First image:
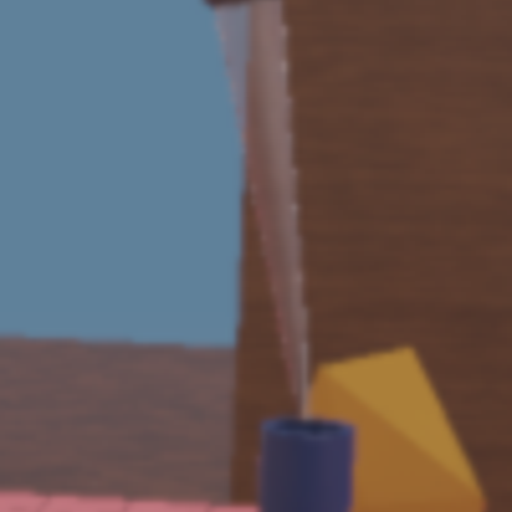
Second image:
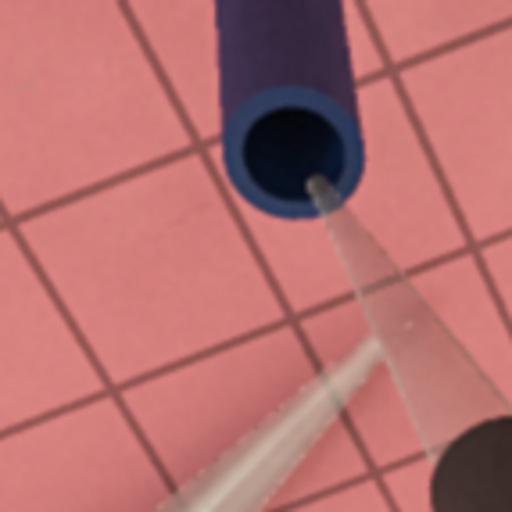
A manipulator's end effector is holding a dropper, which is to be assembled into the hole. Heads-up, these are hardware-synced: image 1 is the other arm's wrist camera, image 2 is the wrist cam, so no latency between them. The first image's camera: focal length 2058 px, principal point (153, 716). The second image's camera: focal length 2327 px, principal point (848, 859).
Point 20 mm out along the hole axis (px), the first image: (317, 260)
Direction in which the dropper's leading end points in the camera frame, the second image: [-0.41, -0.61, 0.68]
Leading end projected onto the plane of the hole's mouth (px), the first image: (304, 421)
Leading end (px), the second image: (317, 183)
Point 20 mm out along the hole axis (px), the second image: (305, 265)
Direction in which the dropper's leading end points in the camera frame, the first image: [0.15, 0.96, 0.25]
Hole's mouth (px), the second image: (294, 155)
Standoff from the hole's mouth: 0 mm
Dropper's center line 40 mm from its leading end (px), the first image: (258, 83)
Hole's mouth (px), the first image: (308, 426)
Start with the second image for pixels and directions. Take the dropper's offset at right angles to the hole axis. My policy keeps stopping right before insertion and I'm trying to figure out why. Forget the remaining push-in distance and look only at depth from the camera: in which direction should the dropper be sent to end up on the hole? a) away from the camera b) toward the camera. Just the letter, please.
b
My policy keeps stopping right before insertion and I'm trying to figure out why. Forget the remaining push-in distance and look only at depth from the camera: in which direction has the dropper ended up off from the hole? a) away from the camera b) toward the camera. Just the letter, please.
a
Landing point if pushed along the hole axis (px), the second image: (317, 182)
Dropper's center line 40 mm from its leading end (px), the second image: (459, 413)
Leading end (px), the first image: (304, 419)
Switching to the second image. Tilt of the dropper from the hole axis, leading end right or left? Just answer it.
Left
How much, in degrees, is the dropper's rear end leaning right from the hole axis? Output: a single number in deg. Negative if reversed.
12
